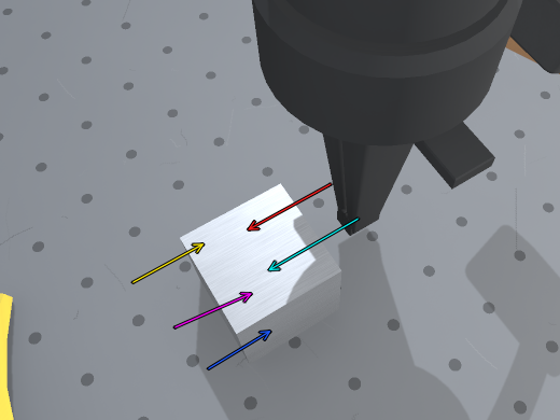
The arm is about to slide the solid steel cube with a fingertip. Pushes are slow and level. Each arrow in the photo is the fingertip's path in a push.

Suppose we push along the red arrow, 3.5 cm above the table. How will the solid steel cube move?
It slides, and turns counterclockwise by about 30° (seen from above).
